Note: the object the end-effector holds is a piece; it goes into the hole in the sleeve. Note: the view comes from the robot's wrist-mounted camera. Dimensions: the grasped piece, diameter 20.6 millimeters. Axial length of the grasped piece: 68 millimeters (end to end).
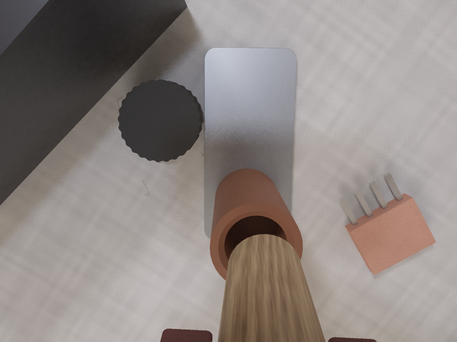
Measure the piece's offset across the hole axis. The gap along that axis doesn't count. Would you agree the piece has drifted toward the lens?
Yes

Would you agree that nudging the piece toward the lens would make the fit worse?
Yes

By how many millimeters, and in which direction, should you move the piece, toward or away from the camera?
0.7 mm away from the camera

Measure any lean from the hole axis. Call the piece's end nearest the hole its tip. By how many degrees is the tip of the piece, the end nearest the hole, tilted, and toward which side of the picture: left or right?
3° to the right

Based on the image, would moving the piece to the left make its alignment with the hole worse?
No
